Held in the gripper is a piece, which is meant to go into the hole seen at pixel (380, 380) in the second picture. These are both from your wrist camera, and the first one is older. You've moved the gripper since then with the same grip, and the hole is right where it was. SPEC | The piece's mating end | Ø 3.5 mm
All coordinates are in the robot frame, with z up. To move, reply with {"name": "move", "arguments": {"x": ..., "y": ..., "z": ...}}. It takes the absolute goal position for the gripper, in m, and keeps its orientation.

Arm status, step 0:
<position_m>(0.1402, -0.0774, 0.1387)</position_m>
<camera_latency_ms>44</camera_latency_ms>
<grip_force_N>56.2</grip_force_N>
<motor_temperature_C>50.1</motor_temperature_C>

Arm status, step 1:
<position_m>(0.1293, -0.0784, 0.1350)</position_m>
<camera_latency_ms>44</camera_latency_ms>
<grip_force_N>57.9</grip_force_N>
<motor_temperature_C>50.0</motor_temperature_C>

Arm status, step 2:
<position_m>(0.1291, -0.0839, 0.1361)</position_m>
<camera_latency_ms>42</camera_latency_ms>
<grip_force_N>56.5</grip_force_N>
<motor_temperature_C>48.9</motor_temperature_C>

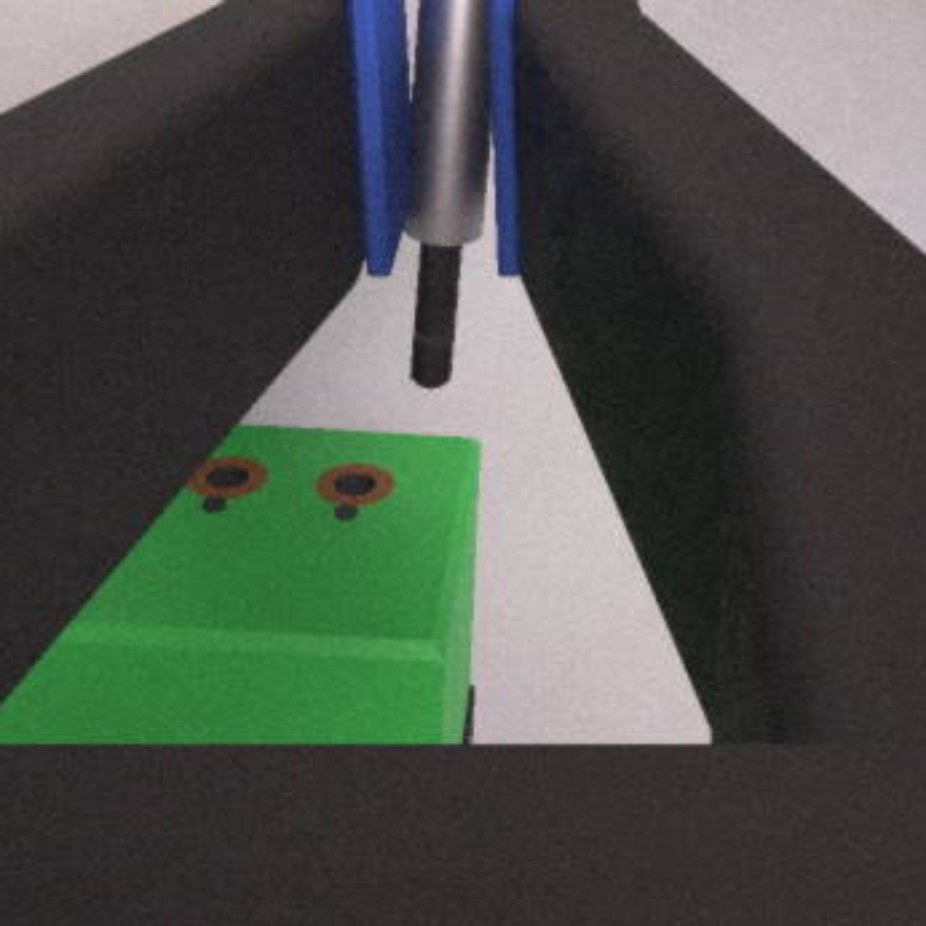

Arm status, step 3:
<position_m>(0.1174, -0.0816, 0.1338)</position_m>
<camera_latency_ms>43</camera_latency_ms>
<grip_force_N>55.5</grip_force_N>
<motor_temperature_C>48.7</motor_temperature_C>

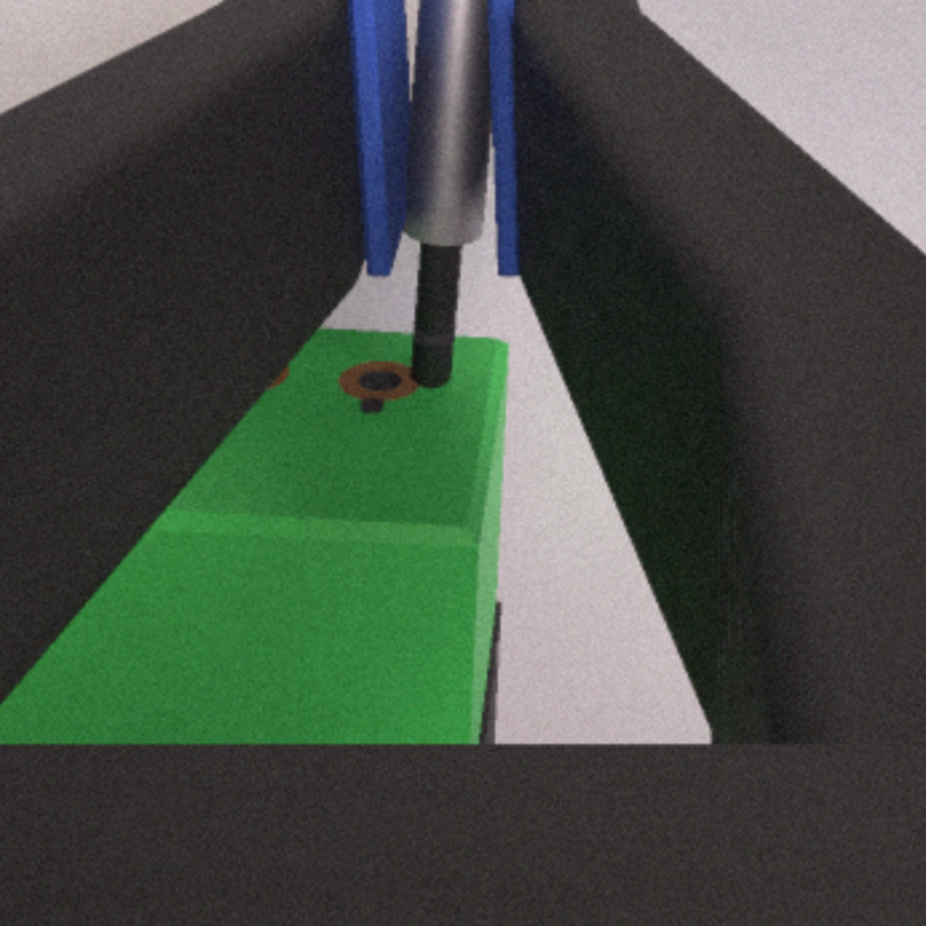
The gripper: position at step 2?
(0.1291, -0.0839, 0.1361)

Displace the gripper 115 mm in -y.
{"name": "move", "arguments": {"x": 0.1174, "y": -0.1966, "z": 0.1338}}

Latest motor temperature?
48.7 C
